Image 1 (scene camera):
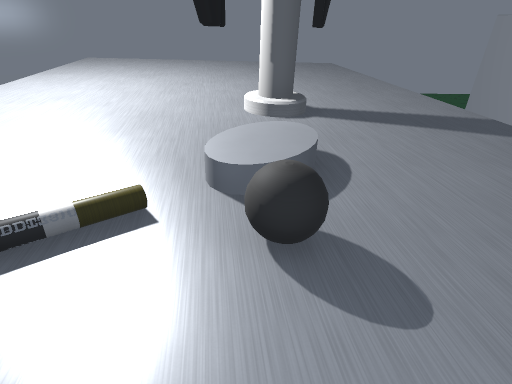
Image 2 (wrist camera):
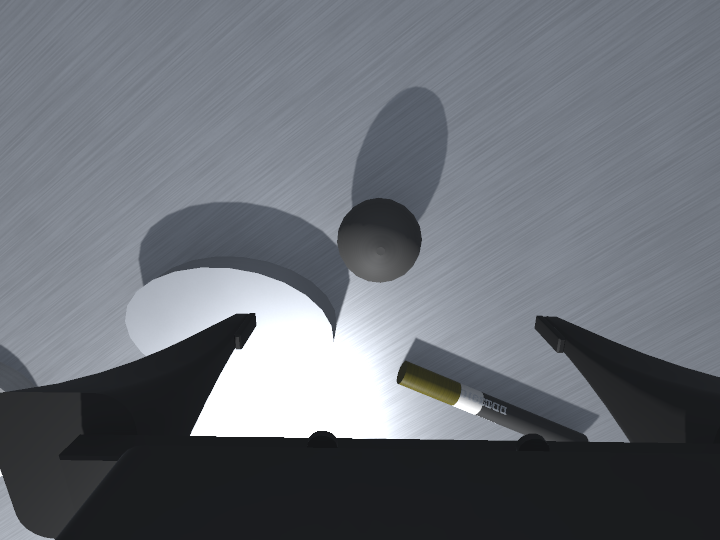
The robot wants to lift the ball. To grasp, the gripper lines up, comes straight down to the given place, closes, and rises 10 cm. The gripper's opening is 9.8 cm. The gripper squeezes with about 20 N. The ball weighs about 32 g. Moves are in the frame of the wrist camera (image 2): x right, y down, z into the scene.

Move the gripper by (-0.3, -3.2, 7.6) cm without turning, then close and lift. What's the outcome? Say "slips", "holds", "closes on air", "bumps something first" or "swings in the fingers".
holds

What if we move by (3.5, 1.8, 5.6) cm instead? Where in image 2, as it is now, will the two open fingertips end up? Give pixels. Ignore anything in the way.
(356, 341) and (555, 343)

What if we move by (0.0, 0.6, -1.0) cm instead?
(248, 342) and (549, 345)

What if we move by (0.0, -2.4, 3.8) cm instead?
(278, 255) and (496, 256)

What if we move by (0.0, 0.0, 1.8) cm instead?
(268, 313) and (513, 315)

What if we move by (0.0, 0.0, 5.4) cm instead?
(285, 305) and (485, 307)

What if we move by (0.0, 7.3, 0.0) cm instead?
(256, 526) and (534, 531)

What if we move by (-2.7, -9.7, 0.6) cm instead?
(187, 54) and (453, 53)

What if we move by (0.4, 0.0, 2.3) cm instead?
(282, 311) and (520, 314)
